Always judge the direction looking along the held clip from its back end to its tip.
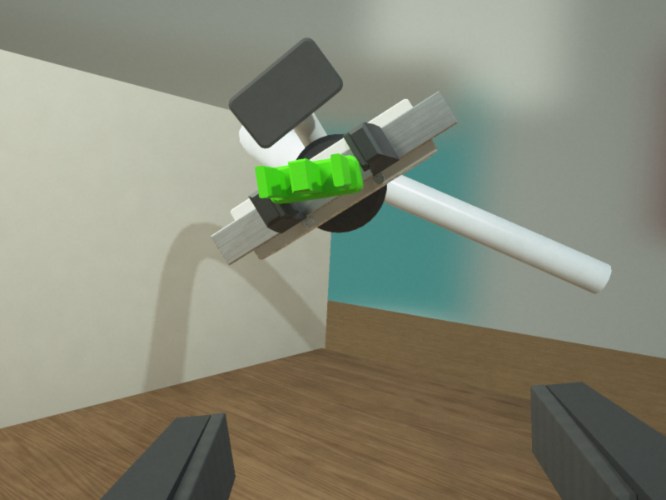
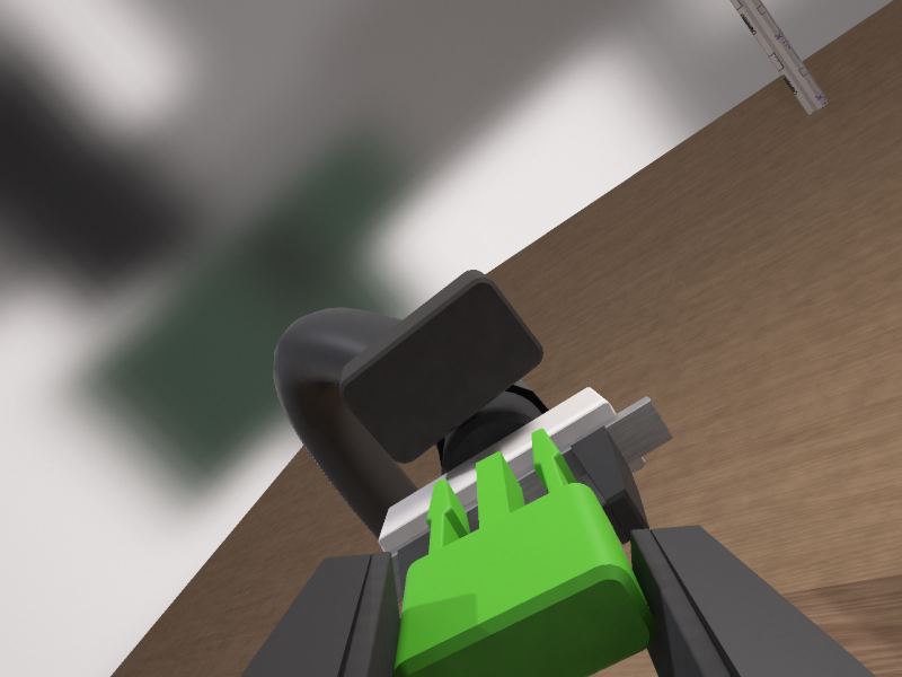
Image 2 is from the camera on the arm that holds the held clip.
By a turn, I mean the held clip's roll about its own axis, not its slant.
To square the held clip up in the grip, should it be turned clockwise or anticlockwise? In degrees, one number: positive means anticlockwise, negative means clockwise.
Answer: -23.3
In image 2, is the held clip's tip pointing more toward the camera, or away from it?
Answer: away
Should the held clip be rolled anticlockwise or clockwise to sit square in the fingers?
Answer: clockwise
